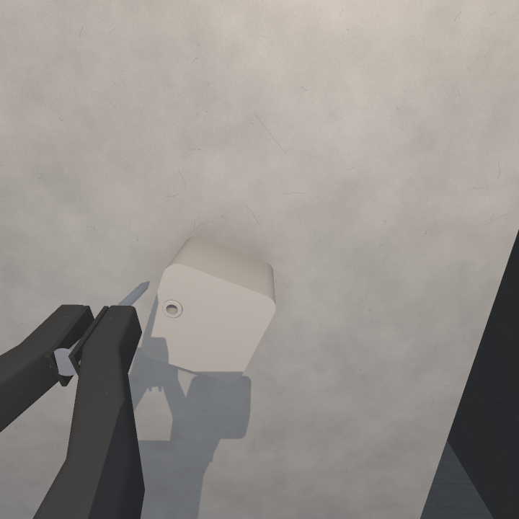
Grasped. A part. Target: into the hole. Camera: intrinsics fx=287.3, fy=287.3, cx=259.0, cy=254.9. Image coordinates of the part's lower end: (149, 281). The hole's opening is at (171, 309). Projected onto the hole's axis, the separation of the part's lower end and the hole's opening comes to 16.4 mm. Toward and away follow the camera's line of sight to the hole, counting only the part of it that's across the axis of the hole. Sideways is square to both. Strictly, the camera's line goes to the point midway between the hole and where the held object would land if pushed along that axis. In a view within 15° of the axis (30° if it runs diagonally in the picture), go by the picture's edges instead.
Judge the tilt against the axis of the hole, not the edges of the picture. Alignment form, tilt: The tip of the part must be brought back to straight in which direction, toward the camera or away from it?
The tip must be brought back 2.9° toward the camera.

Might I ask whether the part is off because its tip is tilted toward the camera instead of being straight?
No

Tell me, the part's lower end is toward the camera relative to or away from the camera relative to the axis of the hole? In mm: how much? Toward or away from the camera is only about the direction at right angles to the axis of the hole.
21.3 mm toward

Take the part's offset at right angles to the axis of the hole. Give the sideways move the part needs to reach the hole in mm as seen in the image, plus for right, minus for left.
+18.5 mm

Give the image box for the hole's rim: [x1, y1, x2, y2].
[166, 304, 177, 314]

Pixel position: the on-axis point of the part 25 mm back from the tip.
(124, 304)

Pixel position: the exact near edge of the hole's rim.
(174, 305)

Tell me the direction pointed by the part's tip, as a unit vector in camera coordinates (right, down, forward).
[0.05, -0.31, 0.95]

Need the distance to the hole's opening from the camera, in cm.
18.4 cm

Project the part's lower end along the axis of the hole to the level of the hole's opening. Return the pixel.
(159, 267)

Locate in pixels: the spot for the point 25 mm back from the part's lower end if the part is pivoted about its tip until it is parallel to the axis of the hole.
(127, 309)
